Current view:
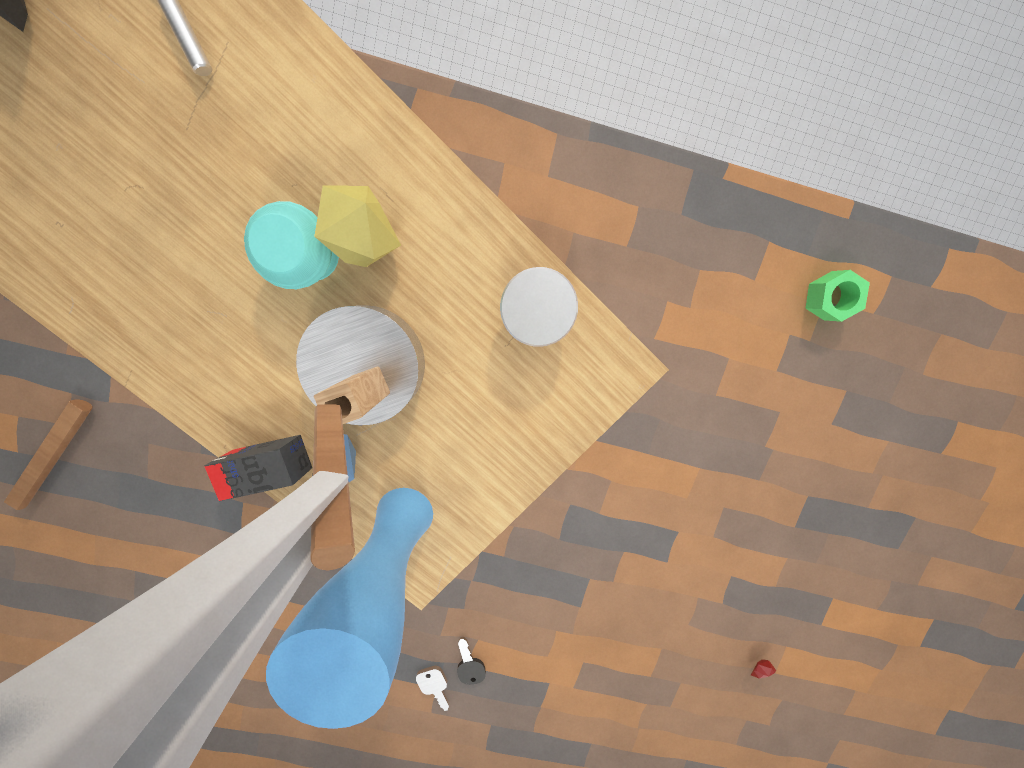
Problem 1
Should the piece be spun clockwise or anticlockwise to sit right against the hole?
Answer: anticlockwise
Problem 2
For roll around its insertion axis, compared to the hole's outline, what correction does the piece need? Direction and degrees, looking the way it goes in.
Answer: Counterclockwise 29°
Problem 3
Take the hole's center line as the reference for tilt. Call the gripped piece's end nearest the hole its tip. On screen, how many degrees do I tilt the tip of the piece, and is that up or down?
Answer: 11°, down
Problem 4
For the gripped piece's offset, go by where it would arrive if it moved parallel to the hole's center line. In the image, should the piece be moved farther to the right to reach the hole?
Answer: Yes
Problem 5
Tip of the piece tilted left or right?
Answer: Left
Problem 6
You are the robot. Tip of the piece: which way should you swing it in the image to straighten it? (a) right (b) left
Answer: a
